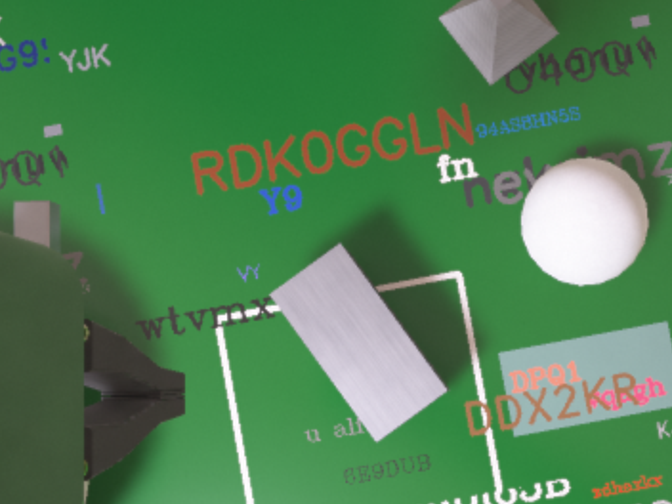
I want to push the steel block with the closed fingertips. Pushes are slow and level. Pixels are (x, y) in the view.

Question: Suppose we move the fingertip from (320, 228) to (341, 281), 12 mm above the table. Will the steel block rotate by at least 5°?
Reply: No
